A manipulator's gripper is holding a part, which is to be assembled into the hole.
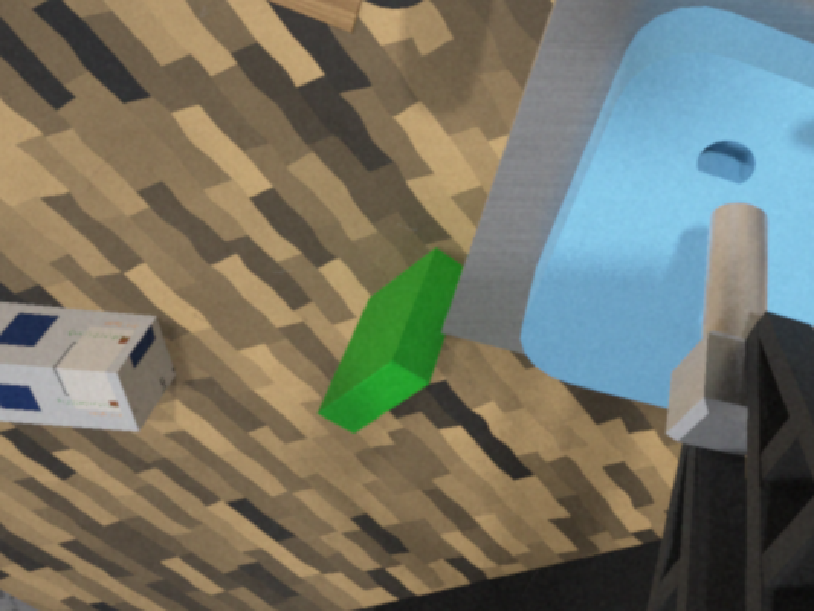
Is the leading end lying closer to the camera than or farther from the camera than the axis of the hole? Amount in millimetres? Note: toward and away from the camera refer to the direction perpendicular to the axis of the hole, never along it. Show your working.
Leading end at (739, 217), hole at (726, 164)
Gap along the axis ≈ 16.3 mm
Pushed straight in, it lands at (735, 140)
Its miss has a component of 23.3 px closer to the camera
Scale that way ≈ 5.75 px/mm
Offset = 23.3 / 5.75 = 4.1 mm
Answer: 4.1 mm closer
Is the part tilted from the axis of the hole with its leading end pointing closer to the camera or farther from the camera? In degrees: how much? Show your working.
If it were straight, the part would be seen about 41° from end-on
It's seen about 54° from end-on
Its back end leans 54 - 41 = 13° farther from the camera, so its leading end points closer to the camera
Answer: 13° closer
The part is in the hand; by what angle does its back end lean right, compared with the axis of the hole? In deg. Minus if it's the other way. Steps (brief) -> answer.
Leading end at (739, 217)
20 mm back along its center line: (732, 369)
If it were straight, that would be at (744, 344)
The difference has a component of 12.7 px left
At about 9.48 px/mm, that's 12.7 / 9.48 = 1.3 mm
Its back end leans asin(1.3 / 20) = 4° that way, so its leading end points right
Answer: -4
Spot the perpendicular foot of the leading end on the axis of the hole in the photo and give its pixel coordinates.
(728, 242)
